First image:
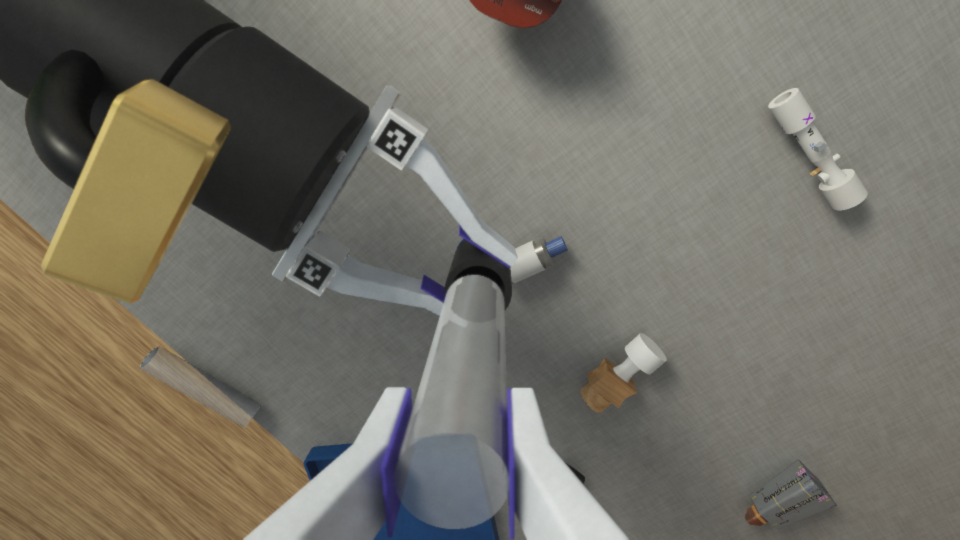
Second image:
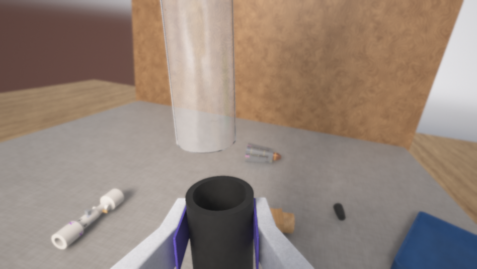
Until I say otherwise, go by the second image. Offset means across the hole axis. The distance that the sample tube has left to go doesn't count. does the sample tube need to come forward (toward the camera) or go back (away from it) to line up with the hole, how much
back, 2.5 mm
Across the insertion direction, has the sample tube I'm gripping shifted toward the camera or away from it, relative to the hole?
It has shifted toward the camera.
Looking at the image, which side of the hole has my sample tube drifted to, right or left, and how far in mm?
Left, 4.0 mm
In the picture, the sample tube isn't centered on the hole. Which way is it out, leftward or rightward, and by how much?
Leftward, 4.0 mm
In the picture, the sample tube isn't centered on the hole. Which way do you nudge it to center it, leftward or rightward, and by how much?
Rightward, 4.0 mm
